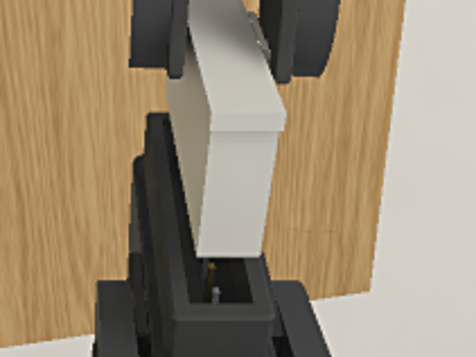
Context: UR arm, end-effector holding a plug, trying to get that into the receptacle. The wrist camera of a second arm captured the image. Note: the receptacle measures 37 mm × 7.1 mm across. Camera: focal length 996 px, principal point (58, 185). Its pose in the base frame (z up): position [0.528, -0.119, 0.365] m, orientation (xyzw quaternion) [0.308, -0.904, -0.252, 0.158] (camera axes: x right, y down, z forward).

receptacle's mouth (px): (202, 200)
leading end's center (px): (206, 166)
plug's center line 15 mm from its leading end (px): (219, 55)
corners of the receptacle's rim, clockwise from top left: (161, 118), (212, 118), (254, 304), (189, 304)
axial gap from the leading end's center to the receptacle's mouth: 5.2 mm
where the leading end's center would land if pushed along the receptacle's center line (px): (202, 200)

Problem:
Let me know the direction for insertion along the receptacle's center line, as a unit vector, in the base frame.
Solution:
[-0.65, 0.76, -0.06]

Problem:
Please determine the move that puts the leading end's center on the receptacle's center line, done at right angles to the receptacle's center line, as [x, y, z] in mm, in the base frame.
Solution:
[0.0, 0.0, 0.0]

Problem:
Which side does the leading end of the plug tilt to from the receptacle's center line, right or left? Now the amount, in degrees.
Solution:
0.0°

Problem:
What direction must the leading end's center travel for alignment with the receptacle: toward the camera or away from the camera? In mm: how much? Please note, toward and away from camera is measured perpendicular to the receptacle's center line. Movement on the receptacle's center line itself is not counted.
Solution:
0.0 mm

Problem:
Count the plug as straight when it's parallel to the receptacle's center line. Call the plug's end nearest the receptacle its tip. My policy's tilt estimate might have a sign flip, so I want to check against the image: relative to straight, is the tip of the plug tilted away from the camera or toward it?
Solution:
The tip is tilted toward the camera.

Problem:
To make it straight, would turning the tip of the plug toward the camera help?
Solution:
No
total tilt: 4.1°
